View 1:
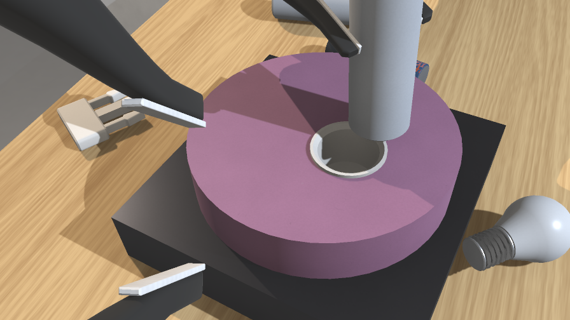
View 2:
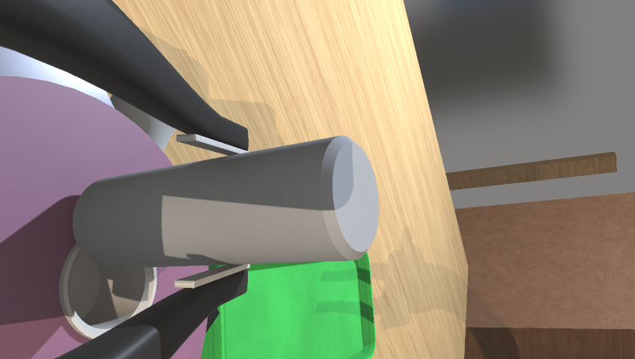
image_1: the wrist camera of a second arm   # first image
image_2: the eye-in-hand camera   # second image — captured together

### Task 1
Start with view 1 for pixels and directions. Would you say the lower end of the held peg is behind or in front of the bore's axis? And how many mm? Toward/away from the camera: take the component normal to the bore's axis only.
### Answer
Behind, 14 mm

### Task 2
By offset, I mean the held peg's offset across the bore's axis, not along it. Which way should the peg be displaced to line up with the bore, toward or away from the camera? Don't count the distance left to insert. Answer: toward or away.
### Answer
toward

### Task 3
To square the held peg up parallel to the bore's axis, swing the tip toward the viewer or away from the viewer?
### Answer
Away

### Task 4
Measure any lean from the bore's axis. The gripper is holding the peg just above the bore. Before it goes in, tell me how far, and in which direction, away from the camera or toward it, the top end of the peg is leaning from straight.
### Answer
3 degrees, away from the camera

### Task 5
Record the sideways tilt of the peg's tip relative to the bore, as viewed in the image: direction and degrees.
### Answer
Right, 3°

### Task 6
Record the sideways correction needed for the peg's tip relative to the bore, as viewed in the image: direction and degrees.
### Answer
Left, 3°

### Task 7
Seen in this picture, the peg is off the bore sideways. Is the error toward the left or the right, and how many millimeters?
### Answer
Toward the right, 12 mm

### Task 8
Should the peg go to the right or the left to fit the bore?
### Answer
It should go to the left.

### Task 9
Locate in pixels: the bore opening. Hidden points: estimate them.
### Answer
(348, 147)

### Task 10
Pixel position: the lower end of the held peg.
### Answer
(378, 123)

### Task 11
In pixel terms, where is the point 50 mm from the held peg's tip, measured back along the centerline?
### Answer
(384, 25)

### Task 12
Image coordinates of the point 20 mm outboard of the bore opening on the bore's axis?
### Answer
(351, 113)

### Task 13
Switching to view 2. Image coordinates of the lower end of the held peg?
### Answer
(112, 222)

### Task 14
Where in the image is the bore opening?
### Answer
(115, 281)

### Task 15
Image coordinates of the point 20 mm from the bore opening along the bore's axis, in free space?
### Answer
(163, 279)

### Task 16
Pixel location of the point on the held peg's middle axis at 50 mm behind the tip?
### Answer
(240, 209)

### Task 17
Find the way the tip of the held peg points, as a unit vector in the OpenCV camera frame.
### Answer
[-0.87, 0.12, 0.48]

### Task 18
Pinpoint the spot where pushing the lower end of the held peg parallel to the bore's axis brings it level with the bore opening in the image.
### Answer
(104, 223)

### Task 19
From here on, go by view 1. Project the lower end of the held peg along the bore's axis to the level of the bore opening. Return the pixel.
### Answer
(378, 129)
